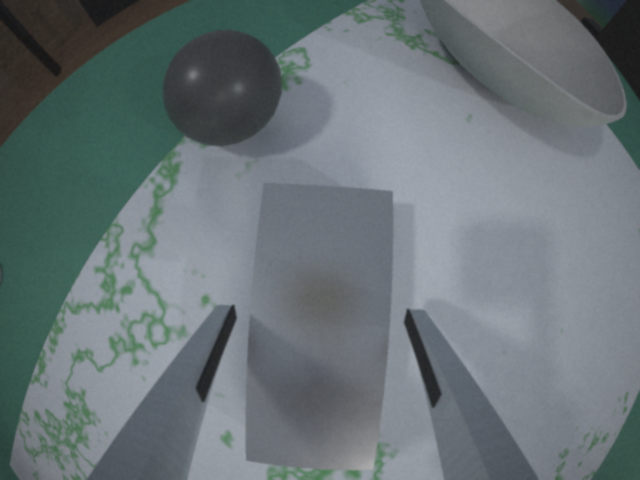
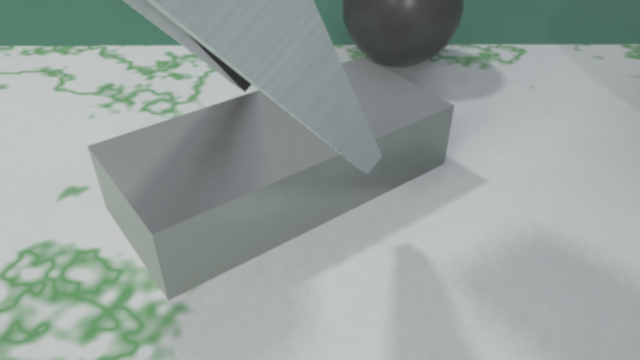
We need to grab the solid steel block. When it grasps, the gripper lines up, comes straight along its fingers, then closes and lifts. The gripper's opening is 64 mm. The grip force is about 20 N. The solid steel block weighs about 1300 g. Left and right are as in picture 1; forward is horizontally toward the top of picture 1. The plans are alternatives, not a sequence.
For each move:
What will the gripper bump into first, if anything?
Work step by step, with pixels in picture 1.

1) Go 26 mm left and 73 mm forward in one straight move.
Path of the gripper's tip: [320, 315] to [261, 139]
Height above the table: 26 mm to 26 mm
After 15 mm, a finger hits the solid steel block at [392, 278].
Answer: The solid steel block

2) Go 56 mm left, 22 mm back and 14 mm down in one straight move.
Path of the gripper's tip: [320, 315] to [196, 356]
Height above the table: 26 mm to 12 mm
After 7 mm, a finger hits the solid steel block at [389, 317].
Answer: The solid steel block
